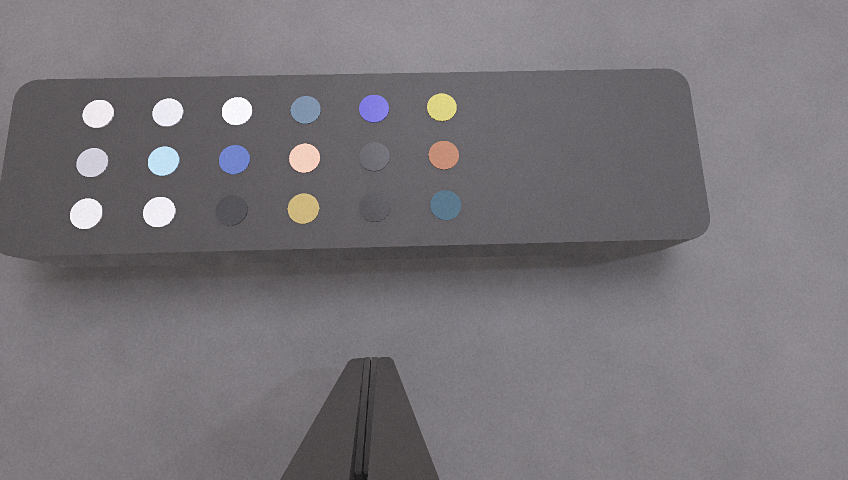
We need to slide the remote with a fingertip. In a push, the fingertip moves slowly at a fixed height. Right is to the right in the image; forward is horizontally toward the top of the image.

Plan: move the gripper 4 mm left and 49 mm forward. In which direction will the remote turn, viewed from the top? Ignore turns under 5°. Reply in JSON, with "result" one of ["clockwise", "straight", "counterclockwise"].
{"result": "straight"}

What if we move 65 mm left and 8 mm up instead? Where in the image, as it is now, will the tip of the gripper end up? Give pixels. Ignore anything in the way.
(52, 366)

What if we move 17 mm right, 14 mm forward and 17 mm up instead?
(453, 297)

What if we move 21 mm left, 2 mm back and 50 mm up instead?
(156, 403)
